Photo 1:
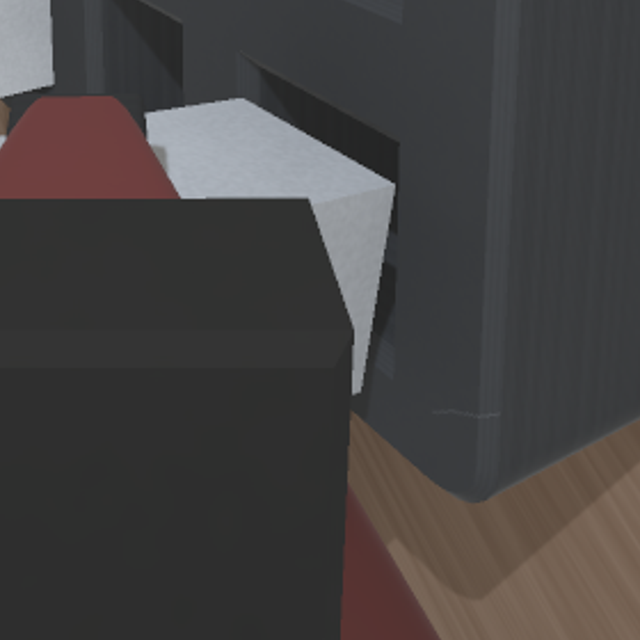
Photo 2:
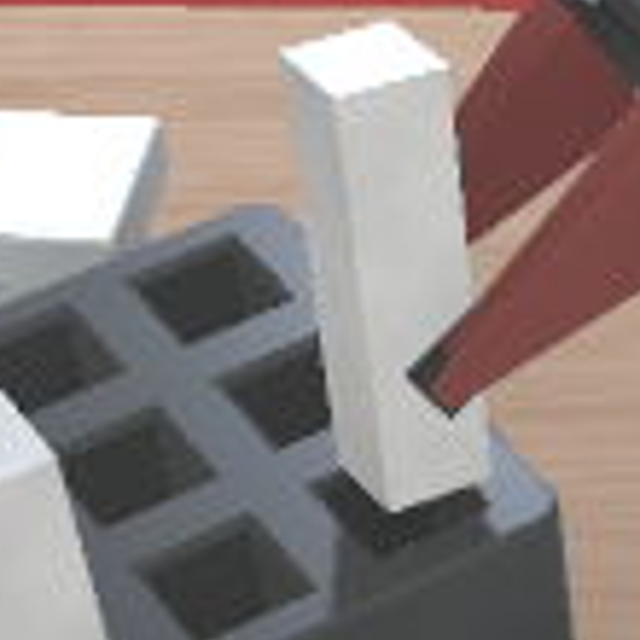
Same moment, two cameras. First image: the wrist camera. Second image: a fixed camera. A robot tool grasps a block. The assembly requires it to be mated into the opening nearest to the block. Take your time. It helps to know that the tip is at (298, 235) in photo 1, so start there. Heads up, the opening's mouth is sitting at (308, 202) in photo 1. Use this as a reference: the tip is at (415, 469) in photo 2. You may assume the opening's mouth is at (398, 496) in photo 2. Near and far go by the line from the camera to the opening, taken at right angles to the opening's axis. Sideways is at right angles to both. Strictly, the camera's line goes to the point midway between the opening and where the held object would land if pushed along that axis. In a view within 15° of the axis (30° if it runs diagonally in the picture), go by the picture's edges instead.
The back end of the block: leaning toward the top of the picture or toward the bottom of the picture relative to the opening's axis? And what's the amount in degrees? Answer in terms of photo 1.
3° up
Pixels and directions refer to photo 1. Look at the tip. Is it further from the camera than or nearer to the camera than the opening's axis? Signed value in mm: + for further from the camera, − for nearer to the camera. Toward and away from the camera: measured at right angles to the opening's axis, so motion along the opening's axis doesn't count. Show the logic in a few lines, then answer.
Photo 1: tip at (298, 235), opening at (308, 202)
Photo 2: tip at (415, 469), opening at (398, 496)
Let g be the gap along the axis, d the offset away from photo 1's camera, and s the offset downward in photo 1
s ≈ 2.9 mm
In photo 1 it looks 2.3 mm out along the axis: 0.83 g + 0.56 d - 0.01 s = 2.3
In photo 2 it looks 4.7 mm out along the axis: 0.74 g - 0.59 d - 0.33 s = 4.7
Solving: g = 5.0 mm, d = -3.3 mm
=> -3.3
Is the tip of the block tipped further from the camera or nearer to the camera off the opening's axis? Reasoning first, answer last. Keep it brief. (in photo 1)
Tip at (298, 235)
10 mm back along its center line: (228, 253)
If it were straight, that would be at (222, 262)
The difference has a component of 7.6 px nearer to the camera
At about 4.67 px/mm, that's 7.6 / 4.67 = 1.6 mm
Its back end leans asin(1.6 / 10) = 9° that way, so its tip points further from the camera
=> further
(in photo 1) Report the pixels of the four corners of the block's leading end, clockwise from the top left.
(242, 97), (395, 184), (361, 391), (217, 278)
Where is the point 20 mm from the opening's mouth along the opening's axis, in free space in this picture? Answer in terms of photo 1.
(160, 252)
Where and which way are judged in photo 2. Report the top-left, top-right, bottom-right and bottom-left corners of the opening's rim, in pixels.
(316, 487), (419, 439), (480, 504), (376, 554)
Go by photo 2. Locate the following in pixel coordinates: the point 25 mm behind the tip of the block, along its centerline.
(401, 360)
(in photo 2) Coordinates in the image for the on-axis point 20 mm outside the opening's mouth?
(385, 420)
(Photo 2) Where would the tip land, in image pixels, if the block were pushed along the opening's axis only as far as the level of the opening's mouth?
(418, 488)
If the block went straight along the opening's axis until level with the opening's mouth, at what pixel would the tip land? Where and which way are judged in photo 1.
(334, 222)
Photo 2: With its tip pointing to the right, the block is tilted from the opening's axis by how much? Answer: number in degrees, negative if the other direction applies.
-1
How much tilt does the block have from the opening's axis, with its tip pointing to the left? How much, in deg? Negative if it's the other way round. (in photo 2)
1
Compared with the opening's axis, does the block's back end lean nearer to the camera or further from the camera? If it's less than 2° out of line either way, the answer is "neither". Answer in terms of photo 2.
further
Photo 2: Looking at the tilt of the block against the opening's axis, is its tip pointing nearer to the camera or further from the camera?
nearer
